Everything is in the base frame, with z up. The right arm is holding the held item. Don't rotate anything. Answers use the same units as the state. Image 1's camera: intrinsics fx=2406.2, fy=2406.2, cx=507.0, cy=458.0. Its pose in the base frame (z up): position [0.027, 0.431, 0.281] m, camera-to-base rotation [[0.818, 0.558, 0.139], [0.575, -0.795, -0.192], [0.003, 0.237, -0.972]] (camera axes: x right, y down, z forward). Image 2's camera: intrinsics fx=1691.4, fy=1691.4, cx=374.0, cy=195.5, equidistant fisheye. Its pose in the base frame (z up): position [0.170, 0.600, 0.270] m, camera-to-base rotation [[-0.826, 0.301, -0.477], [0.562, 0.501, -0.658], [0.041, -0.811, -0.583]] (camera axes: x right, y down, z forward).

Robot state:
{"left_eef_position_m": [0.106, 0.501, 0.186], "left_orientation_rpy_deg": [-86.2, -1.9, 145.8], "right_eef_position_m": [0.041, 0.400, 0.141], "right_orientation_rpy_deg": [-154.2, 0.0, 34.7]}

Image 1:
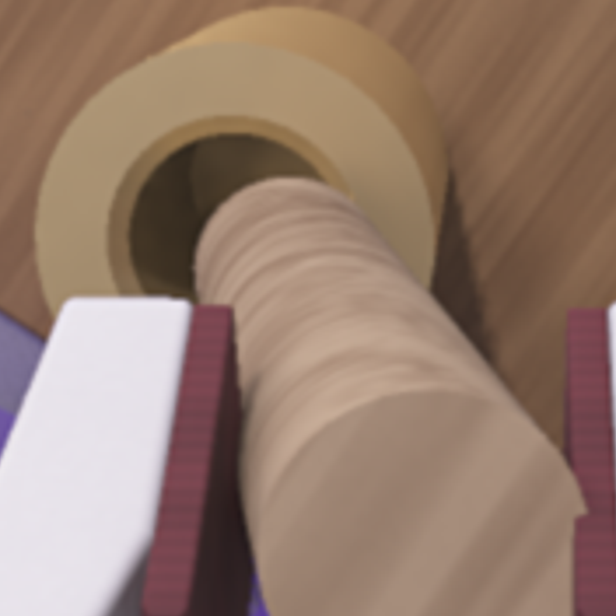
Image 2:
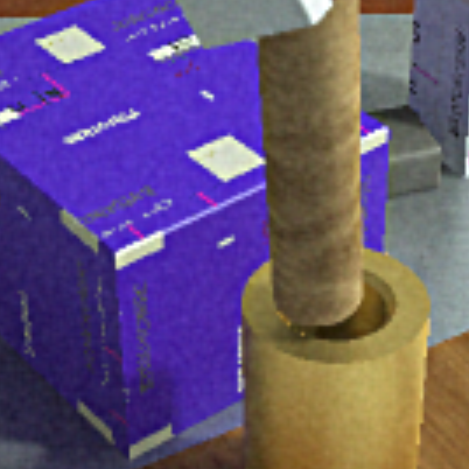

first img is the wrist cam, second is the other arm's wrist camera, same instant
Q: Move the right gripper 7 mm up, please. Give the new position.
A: [0.041, 0.400, 0.148]
